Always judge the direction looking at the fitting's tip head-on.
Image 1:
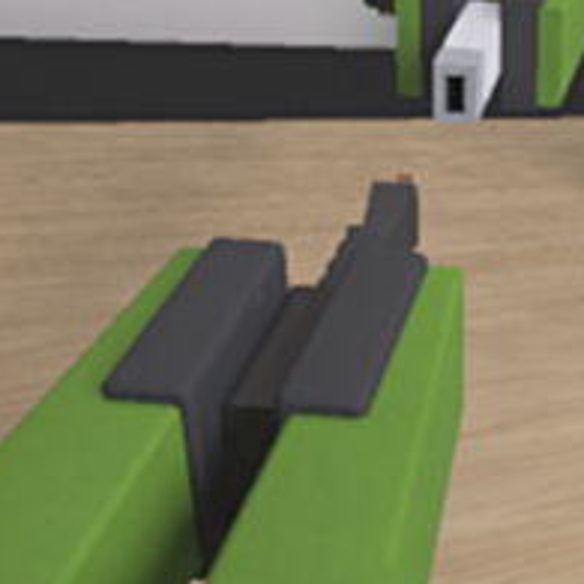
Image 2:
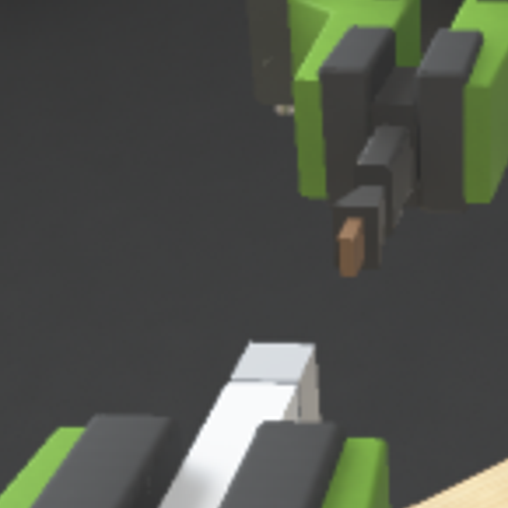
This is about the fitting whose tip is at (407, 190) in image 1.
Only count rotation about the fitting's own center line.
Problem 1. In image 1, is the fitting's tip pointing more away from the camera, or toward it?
Away
